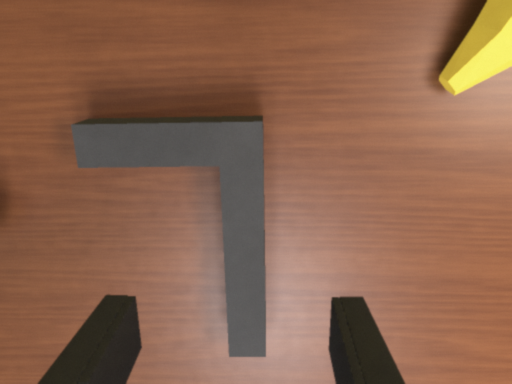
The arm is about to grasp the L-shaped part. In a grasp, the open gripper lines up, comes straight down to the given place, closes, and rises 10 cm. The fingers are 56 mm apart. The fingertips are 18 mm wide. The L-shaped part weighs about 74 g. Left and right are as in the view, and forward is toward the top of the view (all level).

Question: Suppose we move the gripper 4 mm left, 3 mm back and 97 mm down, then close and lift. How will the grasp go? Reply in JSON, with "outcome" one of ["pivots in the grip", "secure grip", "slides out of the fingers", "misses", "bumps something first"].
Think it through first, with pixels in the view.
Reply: Open fingertips: [188, 211] and [295, 212]
Their height above the table: 8 mm
Way in: clear.
The fingers overlap it by 12 mm from their tips.
Width at the pads: 20 mm
Once gripped, the pads press on it head-on.
Weight: about 74 g
Center of mass: [214, 209], 15 mm horizontally from the middle of where it's gripped
The pads can hold that.
Answer: {"outcome": "secure grip"}
